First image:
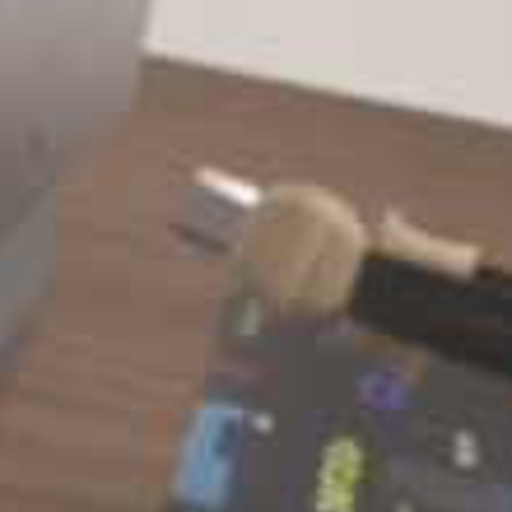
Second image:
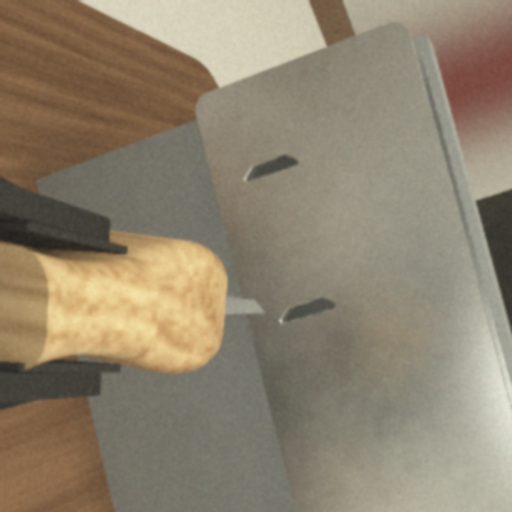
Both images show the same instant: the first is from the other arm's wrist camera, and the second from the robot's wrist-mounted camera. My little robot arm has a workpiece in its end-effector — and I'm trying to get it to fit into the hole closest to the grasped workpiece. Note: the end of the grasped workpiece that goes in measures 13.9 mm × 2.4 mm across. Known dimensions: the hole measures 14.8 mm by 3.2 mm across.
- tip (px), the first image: [186, 199]
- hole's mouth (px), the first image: [34, 152]
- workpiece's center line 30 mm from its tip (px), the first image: [335, 268]
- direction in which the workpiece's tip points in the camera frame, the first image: [-0.88, -0.42, 0.21]
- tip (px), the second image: [237, 302]
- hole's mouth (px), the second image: [306, 309]
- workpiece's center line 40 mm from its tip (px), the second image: [47, 300]
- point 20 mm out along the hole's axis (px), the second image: [265, 300]
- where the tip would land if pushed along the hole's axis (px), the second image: [305, 315]
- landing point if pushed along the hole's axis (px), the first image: [36, 152]
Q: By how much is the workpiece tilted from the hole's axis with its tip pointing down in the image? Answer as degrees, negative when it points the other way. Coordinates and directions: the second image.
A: -7
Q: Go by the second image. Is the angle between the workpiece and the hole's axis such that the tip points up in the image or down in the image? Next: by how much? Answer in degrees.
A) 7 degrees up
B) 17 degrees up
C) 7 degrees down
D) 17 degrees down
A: A
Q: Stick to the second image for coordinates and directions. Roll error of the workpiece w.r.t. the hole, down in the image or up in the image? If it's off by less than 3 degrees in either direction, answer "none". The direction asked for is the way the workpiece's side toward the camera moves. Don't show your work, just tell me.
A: down
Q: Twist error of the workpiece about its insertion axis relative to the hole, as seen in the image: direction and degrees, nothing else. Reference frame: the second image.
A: clockwise 25°
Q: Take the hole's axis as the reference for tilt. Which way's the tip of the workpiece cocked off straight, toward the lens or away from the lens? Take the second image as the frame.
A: Toward
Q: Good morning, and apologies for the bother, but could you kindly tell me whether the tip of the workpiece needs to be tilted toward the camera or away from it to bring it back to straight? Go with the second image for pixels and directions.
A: Away
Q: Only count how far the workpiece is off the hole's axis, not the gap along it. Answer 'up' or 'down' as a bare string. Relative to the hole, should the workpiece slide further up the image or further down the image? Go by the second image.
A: up
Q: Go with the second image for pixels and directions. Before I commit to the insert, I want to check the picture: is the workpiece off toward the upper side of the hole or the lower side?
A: It's off toward the lower side in the picture.
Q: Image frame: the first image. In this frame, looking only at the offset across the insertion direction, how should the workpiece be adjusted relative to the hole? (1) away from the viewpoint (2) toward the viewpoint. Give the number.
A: 2
